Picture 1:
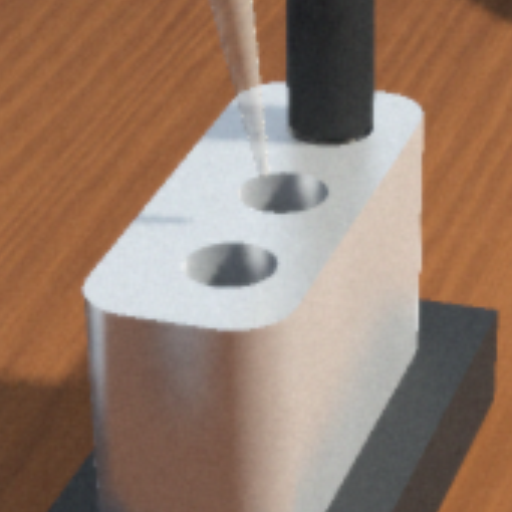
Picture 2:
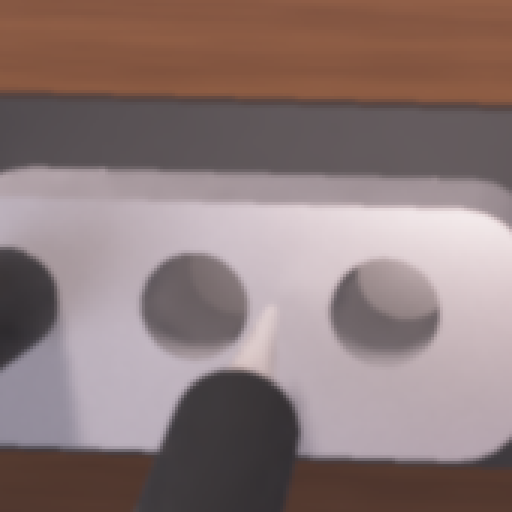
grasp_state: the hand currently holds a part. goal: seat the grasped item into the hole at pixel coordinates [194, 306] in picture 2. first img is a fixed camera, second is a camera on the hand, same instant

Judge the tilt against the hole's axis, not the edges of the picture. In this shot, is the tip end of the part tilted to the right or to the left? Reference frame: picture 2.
It's tilted to the left.
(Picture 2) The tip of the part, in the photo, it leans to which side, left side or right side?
left
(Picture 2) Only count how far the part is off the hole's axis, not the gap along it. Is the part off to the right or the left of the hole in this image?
The right
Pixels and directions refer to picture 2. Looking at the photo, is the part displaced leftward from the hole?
No
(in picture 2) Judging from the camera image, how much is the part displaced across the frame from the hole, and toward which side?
9.1 mm toward the right
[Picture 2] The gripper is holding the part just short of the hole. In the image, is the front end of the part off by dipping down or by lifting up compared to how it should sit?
up
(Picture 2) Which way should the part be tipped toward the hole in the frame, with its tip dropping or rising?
dropping
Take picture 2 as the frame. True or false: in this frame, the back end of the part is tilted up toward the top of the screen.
False
